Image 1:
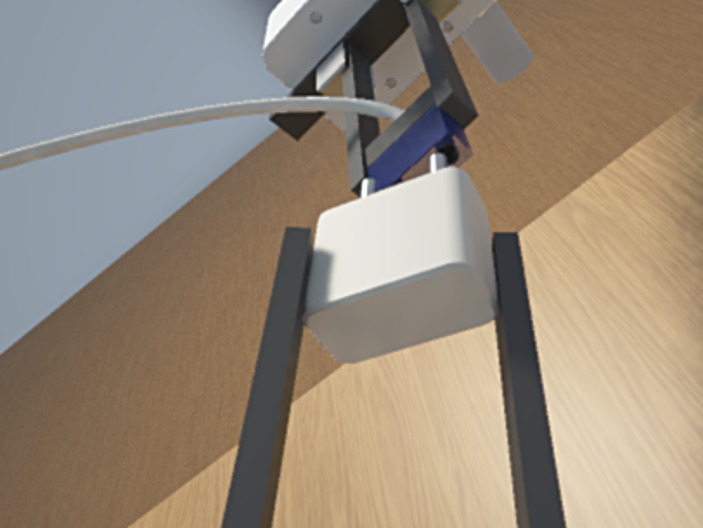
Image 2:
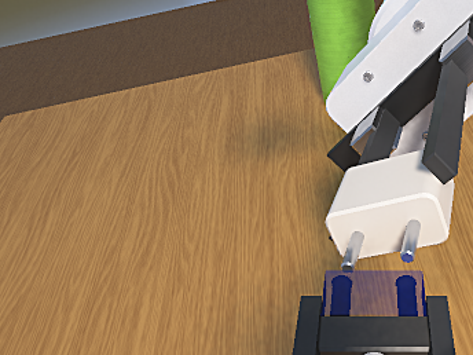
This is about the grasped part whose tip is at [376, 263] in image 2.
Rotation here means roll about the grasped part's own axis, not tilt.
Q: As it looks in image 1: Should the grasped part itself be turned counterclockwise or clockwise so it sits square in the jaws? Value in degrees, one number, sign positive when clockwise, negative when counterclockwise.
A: 26

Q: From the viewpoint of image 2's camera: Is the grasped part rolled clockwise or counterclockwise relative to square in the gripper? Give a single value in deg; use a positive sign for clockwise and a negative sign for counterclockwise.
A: 26

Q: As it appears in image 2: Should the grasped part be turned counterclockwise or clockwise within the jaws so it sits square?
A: Counterclockwise

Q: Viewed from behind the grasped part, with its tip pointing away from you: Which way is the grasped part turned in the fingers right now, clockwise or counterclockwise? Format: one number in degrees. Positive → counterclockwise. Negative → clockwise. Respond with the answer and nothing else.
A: 26
